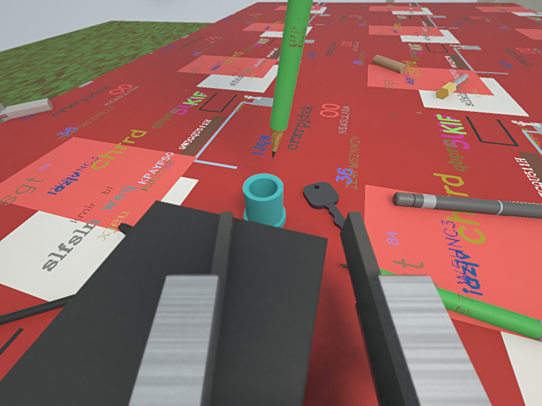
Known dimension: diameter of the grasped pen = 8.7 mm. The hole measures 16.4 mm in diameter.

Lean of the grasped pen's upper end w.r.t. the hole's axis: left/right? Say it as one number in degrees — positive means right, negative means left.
9

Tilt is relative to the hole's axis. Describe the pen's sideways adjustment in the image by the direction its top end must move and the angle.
Left, 9°

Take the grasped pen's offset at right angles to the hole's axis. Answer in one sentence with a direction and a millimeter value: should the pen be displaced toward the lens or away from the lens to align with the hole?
It should be displaced 7.1 mm toward the lens.

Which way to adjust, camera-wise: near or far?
Near.
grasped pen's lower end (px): [272, 157]
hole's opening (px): [263, 186]
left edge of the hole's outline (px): [248, 187]
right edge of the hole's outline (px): [277, 185]
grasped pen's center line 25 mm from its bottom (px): [280, 113]
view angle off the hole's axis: 47°
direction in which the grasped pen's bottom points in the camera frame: [-0.13, 0.69, 0.71]
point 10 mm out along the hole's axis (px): [262, 172]

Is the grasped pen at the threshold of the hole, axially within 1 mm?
no
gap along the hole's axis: 14.8 mm
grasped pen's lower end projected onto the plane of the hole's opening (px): [273, 177]
